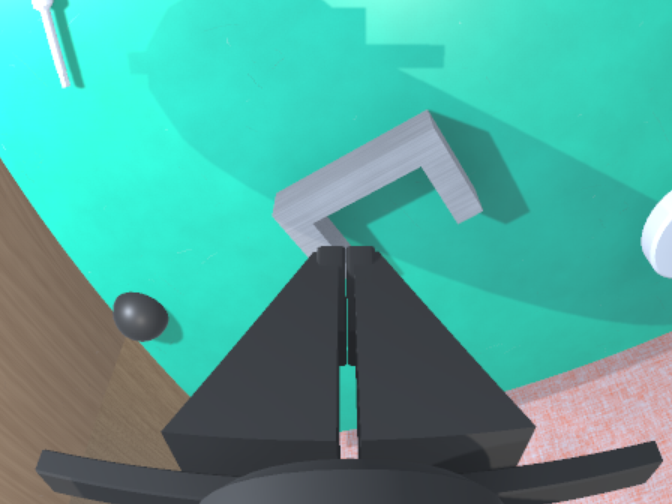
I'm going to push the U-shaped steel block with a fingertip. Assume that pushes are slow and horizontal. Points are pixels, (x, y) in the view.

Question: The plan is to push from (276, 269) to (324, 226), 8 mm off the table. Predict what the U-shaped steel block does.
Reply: It slides along with almost no turn.
